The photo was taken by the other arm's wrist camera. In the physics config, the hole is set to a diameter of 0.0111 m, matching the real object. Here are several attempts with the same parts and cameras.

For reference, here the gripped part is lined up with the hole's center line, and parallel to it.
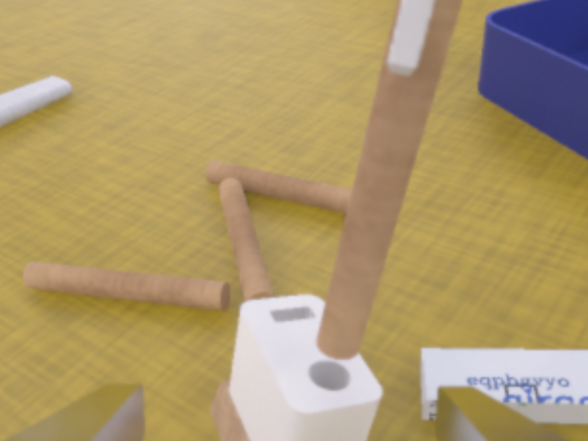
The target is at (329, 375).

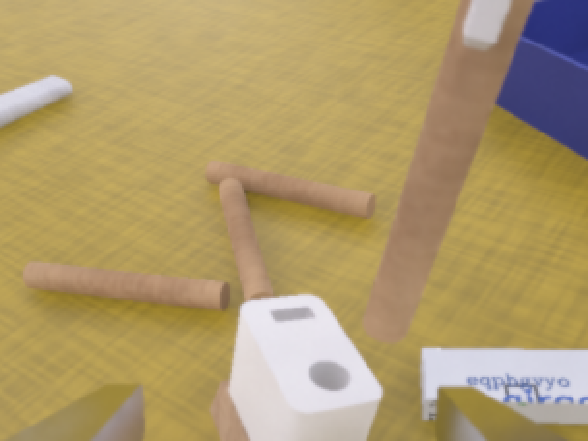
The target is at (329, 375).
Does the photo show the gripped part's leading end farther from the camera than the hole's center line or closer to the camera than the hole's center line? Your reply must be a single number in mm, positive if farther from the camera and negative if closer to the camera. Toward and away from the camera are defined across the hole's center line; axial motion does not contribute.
-0.2

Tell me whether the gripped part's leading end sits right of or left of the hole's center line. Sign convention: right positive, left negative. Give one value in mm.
9.5

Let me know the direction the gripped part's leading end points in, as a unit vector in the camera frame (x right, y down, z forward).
[-0.15, 0.72, 0.68]

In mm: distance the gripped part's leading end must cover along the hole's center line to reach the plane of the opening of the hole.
19.5 mm

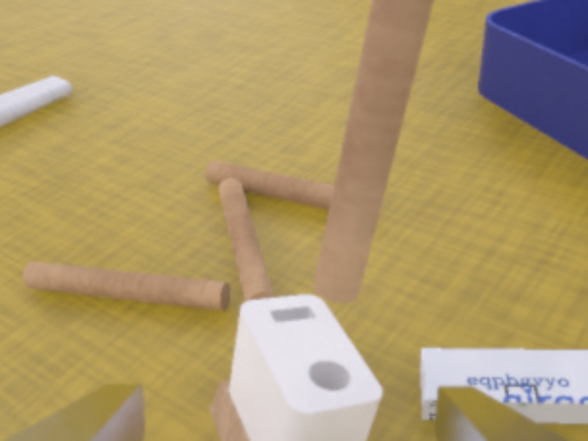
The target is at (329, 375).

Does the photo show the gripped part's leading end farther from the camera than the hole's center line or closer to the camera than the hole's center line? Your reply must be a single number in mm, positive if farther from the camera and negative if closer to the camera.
1.5

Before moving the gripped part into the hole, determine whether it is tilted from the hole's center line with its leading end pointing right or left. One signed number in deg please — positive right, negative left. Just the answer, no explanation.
0.9

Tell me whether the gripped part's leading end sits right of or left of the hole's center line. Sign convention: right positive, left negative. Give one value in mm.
-3.6

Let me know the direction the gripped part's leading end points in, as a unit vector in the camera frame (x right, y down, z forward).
[-0.16, 0.82, 0.55]

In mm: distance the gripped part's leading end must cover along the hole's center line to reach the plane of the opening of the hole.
24.6 mm

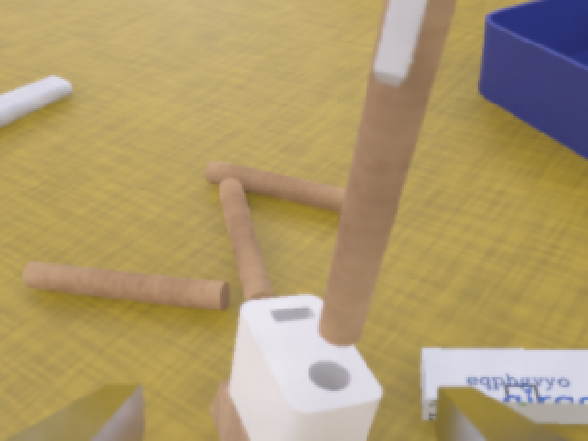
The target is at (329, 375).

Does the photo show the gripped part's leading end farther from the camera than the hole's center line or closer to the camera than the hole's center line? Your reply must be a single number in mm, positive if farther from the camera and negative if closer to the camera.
2.2

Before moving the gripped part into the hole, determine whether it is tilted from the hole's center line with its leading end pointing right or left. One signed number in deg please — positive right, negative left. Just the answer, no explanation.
0.7

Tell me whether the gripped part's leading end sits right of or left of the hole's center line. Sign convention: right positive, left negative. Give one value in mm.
-0.4

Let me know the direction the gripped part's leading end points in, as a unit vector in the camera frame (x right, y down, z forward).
[-0.12, 0.67, 0.74]

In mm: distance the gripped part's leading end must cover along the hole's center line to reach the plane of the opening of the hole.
13.1 mm

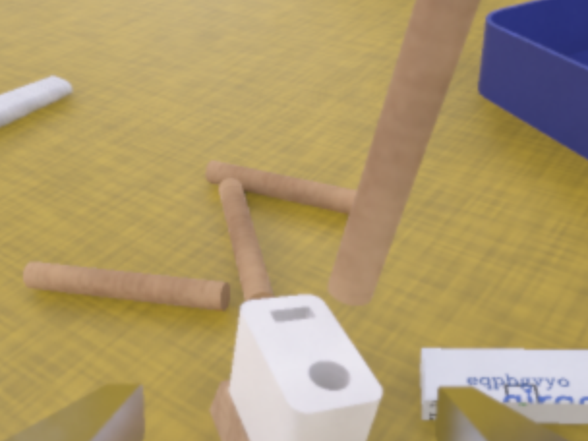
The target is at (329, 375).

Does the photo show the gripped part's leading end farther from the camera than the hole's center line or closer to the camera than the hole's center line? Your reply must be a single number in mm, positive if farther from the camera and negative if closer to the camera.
2.8

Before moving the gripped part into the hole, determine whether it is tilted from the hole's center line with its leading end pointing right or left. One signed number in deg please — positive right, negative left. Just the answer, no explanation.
-3.2

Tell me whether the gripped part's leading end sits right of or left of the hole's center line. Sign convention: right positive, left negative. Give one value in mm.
-0.5

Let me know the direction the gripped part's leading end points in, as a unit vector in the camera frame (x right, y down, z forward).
[-0.23, 0.78, 0.59]

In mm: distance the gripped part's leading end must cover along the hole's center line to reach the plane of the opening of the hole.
24.2 mm

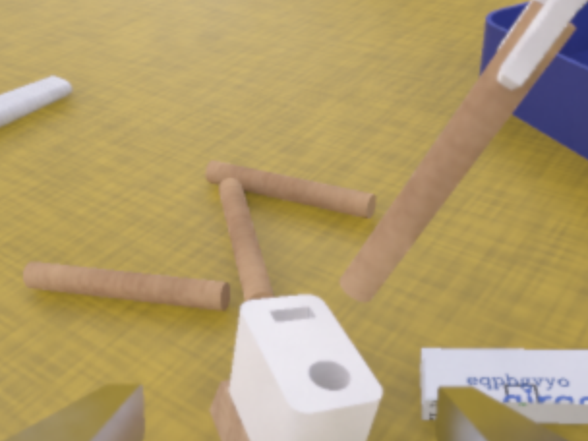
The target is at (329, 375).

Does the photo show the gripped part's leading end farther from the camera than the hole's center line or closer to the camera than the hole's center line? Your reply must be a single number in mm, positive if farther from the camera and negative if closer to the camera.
31.1

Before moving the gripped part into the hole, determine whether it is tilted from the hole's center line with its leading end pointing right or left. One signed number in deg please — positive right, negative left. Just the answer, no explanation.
-17.7

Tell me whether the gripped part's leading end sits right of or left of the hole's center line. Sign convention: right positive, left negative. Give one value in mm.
0.8

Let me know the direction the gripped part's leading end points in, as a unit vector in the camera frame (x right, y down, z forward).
[-0.46, 0.68, 0.58]

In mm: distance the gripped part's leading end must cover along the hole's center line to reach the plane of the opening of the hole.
7.0 mm

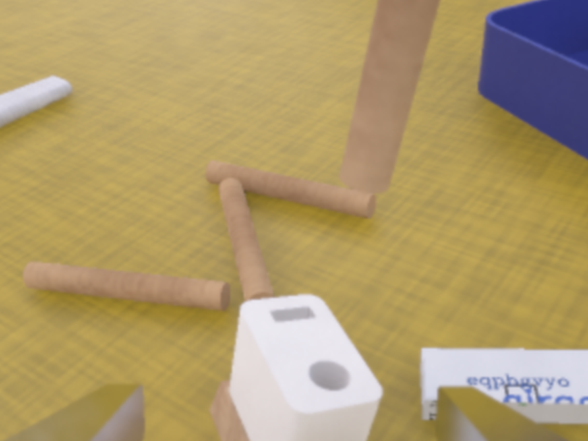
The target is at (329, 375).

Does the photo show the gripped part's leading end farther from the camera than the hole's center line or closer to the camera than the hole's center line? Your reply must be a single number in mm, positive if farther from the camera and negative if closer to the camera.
4.2

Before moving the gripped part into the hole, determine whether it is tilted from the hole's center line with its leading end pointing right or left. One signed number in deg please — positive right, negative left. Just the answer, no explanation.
0.2

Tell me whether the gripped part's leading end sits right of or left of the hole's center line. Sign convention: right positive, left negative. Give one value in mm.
-3.4

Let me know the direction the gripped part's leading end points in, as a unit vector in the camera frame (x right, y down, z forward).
[-0.16, 0.78, 0.60]

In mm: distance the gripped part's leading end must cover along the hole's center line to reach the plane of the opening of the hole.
51.3 mm
